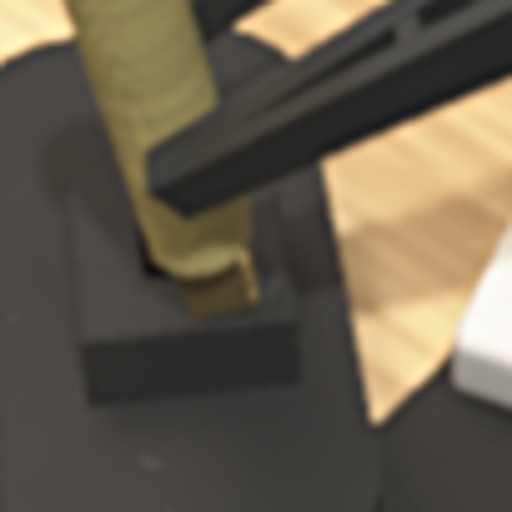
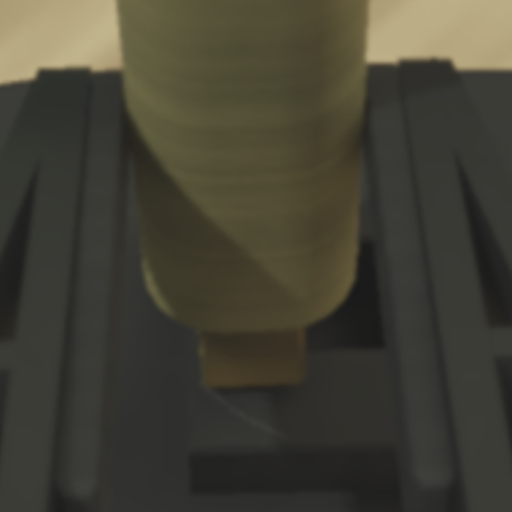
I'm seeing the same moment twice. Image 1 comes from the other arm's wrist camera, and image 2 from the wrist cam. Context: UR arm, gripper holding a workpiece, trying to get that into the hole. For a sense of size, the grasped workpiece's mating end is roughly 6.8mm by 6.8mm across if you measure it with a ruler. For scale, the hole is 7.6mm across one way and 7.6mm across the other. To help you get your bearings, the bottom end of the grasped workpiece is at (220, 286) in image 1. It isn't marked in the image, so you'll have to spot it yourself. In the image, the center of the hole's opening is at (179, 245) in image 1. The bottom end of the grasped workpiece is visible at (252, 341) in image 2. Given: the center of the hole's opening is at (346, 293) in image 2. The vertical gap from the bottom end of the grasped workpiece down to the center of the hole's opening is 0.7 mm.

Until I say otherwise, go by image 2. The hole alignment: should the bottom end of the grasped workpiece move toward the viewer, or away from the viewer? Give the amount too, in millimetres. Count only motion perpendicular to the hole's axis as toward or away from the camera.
4.2 mm away

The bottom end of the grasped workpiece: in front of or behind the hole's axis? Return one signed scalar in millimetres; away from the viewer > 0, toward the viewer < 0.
-4.2

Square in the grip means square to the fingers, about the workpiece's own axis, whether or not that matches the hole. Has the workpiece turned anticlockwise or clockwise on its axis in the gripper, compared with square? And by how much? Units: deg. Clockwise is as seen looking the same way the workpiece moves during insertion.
0.9 deg anticlockwise

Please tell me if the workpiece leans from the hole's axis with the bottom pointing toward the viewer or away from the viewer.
Toward

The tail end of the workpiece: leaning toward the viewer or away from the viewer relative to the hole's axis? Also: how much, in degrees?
9.5 deg away

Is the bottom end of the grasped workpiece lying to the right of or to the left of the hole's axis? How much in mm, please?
6.0 mm left

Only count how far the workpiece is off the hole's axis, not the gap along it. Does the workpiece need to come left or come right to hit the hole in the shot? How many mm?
Right, 6.0 mm

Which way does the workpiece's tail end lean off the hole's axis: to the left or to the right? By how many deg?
2.3 deg left

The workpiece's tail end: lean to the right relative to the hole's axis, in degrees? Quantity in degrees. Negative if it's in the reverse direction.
-2.3
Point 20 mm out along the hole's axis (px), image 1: (170, 109)
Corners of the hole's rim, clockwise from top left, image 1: (138, 221), (212, 213), (221, 270), (145, 278)
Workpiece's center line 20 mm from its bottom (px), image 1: (178, 159)
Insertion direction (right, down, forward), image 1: [-0.02, 0.67, 0.75]
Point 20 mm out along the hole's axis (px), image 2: (363, 183)
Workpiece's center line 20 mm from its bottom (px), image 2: (247, 184)
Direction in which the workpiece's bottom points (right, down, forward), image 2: [0.00, 0.53, 0.85]
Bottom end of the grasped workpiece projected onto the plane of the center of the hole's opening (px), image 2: (251, 345)
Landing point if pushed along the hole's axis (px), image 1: (220, 291)
